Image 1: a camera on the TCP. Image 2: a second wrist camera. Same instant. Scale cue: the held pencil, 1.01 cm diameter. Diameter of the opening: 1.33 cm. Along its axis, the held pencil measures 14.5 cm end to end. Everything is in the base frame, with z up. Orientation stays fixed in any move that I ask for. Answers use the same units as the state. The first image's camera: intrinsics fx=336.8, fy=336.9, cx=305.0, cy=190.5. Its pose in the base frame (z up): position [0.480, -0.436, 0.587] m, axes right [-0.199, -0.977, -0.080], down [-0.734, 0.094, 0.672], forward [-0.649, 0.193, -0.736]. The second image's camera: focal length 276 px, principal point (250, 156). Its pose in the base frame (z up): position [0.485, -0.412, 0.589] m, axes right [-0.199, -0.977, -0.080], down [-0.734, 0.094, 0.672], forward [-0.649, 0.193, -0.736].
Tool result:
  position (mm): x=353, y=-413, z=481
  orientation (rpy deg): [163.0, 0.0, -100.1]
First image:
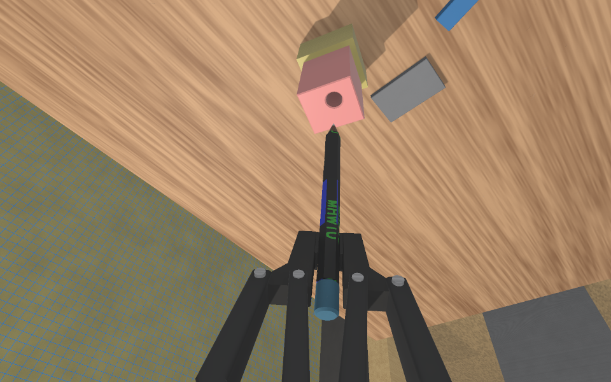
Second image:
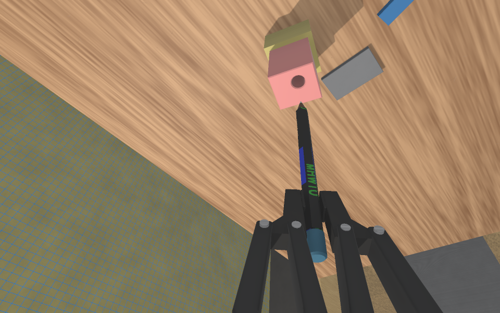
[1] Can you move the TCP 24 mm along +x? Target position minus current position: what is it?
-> x=24, y=0, z=0
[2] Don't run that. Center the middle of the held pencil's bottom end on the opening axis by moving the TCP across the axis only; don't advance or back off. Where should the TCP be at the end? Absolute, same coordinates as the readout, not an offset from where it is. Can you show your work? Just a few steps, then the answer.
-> Now at x=353, y=-413, z=481
Move by x=-1, y=0, z=0
x: 353 - 1 = 352
y: -413 + 0 = -413
z: 481 + 0 = 481
Answer: x=352, y=-413, z=481
